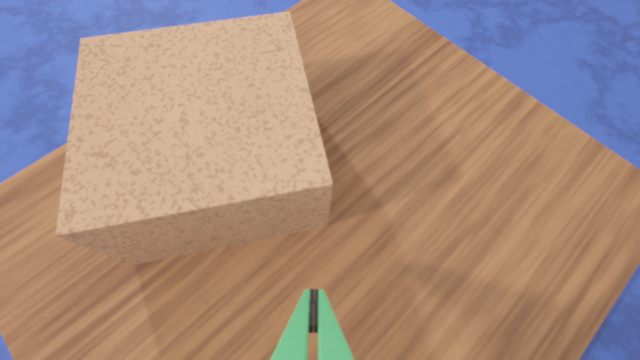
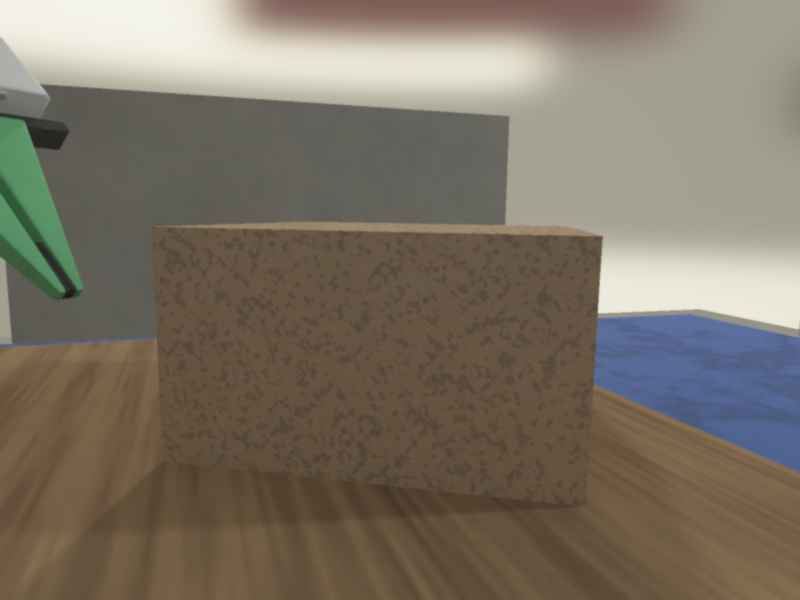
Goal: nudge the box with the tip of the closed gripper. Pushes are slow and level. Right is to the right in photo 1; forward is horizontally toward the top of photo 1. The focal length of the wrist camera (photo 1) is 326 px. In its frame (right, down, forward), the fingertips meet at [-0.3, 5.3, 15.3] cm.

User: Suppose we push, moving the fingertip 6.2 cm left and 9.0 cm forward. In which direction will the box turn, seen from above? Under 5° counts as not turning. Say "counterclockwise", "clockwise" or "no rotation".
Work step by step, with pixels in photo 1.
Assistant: The push goes from [314, 292] to [209, 130].
In photo 1, it goes mostly up.
The center of mass is at [212, 138]. Projected to the push's height, it's at [206, 128].
The push's line passes through the center of mass.
Pushing up, through the center of mass, slides it with almost no turn.
Answer: no rotation
